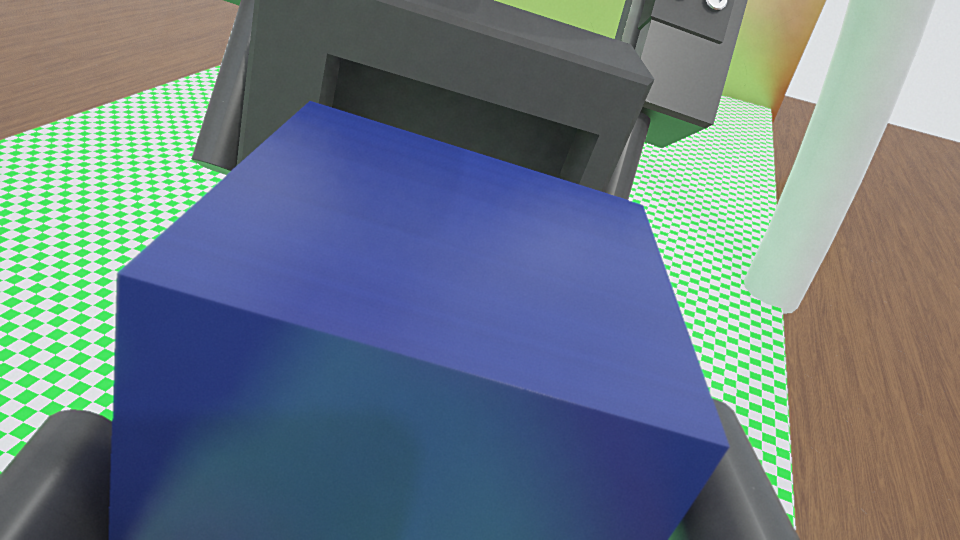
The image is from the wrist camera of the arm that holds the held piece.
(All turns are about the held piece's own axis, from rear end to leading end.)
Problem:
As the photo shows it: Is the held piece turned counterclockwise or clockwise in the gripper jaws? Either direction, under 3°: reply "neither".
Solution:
Clockwise

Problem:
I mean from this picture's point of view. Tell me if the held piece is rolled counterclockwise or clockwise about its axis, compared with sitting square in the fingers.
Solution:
Clockwise

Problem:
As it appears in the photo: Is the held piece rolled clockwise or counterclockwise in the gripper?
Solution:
Clockwise
